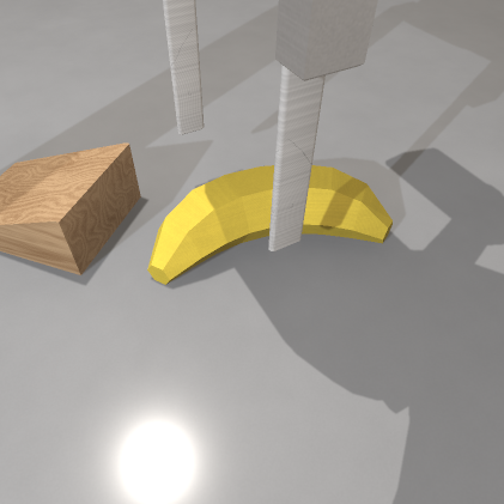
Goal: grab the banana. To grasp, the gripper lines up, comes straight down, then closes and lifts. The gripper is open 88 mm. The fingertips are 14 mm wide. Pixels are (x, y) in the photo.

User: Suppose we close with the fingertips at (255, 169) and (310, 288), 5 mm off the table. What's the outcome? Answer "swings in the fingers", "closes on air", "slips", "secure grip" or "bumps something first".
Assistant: secure grip
